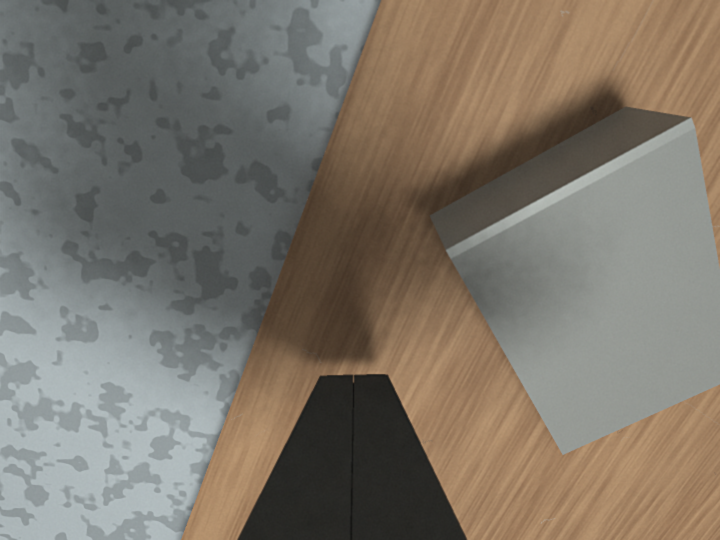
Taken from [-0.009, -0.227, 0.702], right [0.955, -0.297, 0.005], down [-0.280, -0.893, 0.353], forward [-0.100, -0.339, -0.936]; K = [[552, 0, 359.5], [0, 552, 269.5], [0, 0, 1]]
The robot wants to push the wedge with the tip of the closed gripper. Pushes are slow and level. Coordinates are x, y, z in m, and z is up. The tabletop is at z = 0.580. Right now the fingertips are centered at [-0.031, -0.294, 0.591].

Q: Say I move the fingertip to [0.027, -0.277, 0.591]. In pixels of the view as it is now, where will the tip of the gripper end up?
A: [589, 250]

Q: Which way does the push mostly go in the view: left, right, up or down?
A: right

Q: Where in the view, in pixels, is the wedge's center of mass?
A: [586, 277]

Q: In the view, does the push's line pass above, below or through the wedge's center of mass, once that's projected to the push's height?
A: Above it

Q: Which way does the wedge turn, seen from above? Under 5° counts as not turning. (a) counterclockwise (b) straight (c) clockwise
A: c

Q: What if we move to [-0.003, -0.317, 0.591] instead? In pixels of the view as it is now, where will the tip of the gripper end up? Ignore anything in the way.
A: [491, 436]
